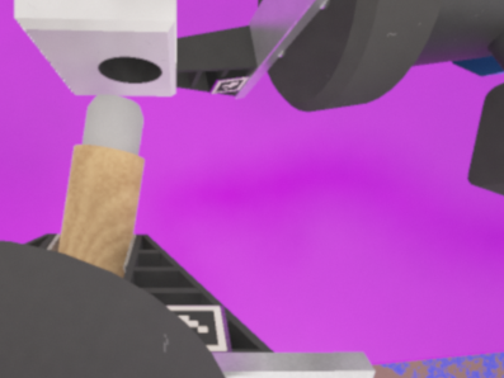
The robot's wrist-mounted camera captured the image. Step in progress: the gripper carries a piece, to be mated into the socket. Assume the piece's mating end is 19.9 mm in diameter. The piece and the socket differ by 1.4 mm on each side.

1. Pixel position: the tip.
(117, 102)
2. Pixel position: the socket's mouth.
(130, 71)
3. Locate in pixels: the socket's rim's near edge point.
(131, 56)
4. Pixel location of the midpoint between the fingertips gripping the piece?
(98, 245)
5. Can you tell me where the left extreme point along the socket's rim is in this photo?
(97, 68)
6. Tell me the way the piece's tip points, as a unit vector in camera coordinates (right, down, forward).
[0.16, -0.99, -0.02]
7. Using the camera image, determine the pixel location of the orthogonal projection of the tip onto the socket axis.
(130, 102)
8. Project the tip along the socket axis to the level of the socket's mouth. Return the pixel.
(117, 71)
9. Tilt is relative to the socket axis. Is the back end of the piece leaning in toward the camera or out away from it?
away
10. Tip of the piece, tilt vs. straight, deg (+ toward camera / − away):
1.8°
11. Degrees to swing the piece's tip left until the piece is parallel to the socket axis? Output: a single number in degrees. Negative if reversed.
8.5
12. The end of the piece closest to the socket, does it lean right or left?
It leans right.
